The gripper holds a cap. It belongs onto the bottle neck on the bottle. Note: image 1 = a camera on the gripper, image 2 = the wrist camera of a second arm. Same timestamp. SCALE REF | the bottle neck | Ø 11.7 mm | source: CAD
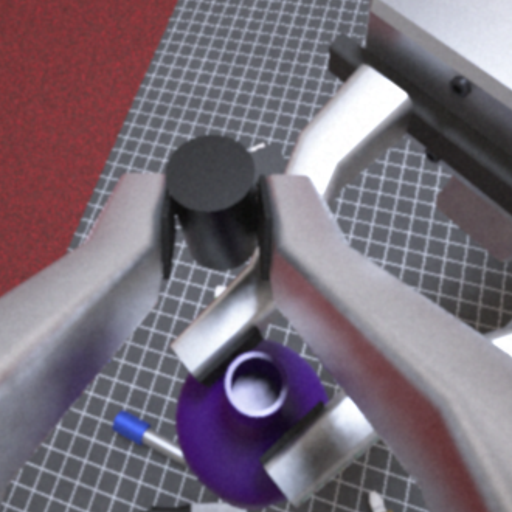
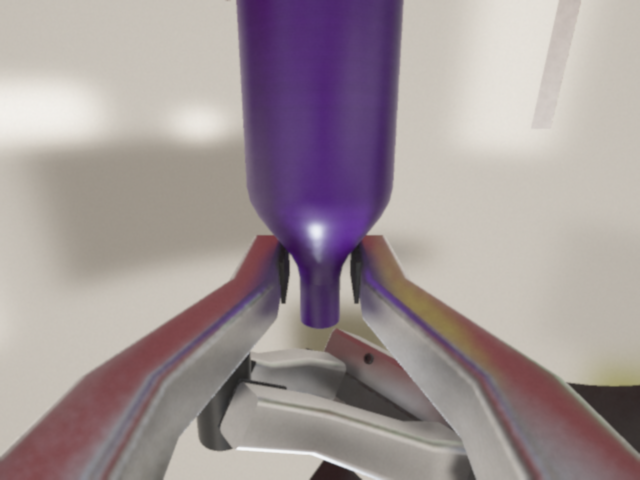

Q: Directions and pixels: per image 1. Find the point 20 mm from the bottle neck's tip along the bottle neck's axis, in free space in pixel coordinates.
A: (259, 356)

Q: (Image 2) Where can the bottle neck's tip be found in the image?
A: (320, 319)

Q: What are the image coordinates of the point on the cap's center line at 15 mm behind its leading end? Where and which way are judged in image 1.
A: (215, 201)

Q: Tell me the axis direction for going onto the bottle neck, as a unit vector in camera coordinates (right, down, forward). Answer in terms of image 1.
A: [0.04, 0.51, 0.86]

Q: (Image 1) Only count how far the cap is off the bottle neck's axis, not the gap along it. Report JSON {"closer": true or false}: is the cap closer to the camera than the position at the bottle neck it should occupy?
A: {"closer": false}

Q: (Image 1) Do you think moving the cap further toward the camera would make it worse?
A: No

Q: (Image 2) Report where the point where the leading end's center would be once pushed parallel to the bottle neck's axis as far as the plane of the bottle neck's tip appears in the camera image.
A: (220, 344)

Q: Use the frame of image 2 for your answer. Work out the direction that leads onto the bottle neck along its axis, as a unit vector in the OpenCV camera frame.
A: [0.00, -0.96, -0.28]

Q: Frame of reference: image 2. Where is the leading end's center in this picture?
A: (221, 351)

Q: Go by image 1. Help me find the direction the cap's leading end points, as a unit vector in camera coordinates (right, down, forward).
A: [0.09, 0.51, 0.86]

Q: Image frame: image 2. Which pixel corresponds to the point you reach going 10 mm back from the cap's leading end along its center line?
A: (223, 383)

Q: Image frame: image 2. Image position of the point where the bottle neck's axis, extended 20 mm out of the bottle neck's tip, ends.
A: (319, 376)

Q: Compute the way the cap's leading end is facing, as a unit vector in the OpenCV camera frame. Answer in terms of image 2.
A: [0.03, -0.95, -0.32]

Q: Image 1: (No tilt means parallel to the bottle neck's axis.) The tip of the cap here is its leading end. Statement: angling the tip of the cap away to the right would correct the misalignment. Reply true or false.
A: false

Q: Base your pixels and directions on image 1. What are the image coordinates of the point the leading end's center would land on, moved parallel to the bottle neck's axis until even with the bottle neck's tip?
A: (222, 241)

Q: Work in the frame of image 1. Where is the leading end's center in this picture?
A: (222, 237)

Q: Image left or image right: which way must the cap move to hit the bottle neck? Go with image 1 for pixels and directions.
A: Image right

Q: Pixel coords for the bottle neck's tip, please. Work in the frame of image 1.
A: (256, 383)

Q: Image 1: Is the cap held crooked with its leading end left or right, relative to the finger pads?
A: right
